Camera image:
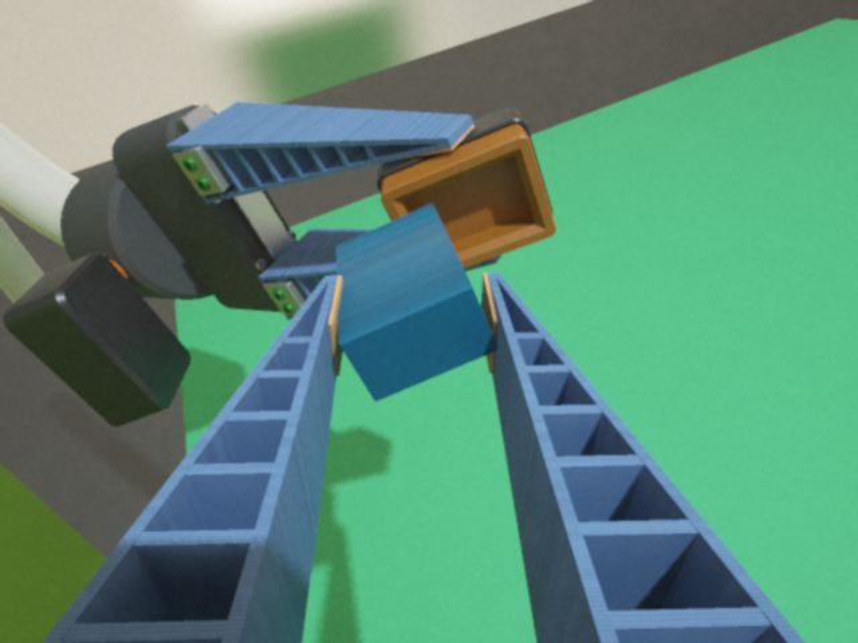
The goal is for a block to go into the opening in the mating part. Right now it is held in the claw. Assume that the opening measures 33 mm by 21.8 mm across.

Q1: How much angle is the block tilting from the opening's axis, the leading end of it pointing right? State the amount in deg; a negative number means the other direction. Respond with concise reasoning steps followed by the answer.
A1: Leading end at [396, 250]
30 mm back along its center line: [411, 307]
If it were straight, that would be at [394, 314]
The difference has a component of 17.7 px right
At about 4.5 px/mm, that's 17.7 / 4.5 = 3.9 mm
Its tail end leans asin(3.9 / 30) = 7° that way, so its leading end points left
=> -7
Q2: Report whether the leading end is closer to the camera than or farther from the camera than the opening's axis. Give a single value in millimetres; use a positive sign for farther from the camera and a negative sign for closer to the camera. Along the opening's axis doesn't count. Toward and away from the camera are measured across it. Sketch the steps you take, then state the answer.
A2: Leading end at [396, 250], opening at [470, 215]
Gap along the axis ≈ 11.1 mm
Pushed straight in, it lands at [397, 231]
Its miss has a component of 9.2 px farther from the camera
Scale that way ≈ 3.21 px/mm
Offset = 9.2 / 3.21 = 2.9 mm
=> 2.9
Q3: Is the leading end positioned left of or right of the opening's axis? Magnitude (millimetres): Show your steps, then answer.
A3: Leading end at [396, 250], opening at [470, 215]
Gap along the axis ≈ 11.1 mm
Pushed straight in, it lands at [397, 231]
Its miss has a component of 74.6 px left
Scale that way ≈ 3.53 px/mm
Offset = 74.6 / 3.53 = 21.1 mm
=> left, 21.1 mm
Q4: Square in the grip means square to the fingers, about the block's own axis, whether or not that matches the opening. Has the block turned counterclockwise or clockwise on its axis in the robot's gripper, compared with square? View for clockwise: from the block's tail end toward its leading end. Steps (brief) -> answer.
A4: Across its leading end, its midline runs from [349, 271] to [443, 229]
Square in the fingers, that would run from [344, 254] to [446, 246]
So it's rolled about 22° counterclockwise
=> counterclockwise
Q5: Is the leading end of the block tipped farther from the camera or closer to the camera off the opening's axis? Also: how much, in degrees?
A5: farther, 3°
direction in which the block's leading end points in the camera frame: [-0.14, -0.51, 0.85]
